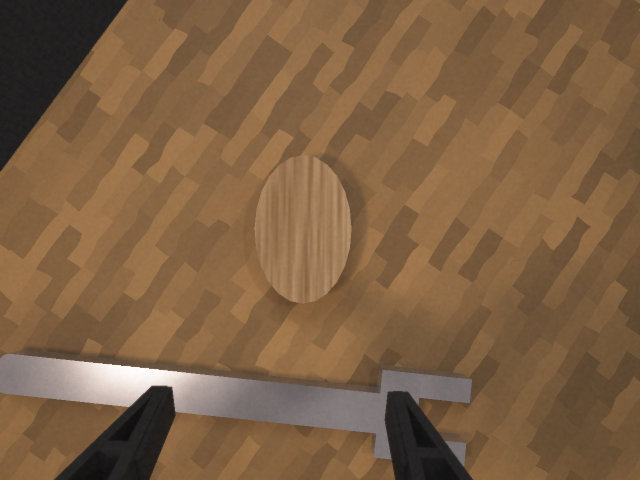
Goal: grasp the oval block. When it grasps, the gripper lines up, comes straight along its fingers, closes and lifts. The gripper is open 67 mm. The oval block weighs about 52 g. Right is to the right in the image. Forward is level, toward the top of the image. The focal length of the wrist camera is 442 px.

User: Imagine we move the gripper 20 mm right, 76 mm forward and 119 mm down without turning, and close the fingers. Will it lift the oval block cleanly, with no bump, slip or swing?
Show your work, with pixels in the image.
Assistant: Open fingertips: (274, 207) and (386, 210)
Their height above the table: 19 mm
Way in: a finger hits the oval block at (270, 220).
Answer: No.
